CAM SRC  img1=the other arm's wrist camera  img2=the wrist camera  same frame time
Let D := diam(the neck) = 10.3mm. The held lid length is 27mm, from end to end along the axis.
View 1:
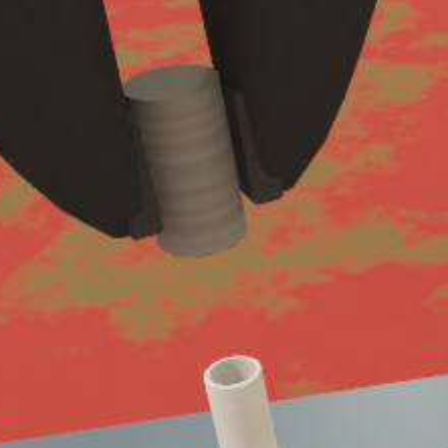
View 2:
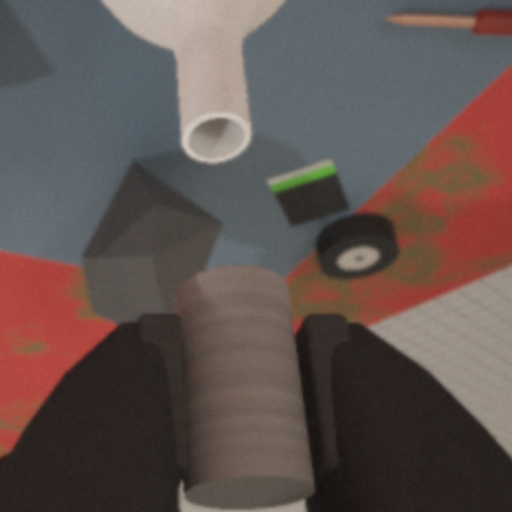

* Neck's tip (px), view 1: (232, 371)
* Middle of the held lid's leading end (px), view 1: (203, 236)
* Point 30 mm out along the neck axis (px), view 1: (200, 222)
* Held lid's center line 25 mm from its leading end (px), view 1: (172, 94)
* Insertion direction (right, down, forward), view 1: [0.07, 0.83, 0.56]
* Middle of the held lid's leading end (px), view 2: (230, 295)
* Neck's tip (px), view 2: (216, 139)
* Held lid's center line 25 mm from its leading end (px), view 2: (246, 477)
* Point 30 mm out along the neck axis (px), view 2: (232, 312)
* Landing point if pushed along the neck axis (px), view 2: (216, 139)
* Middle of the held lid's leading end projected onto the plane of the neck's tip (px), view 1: (232, 371)
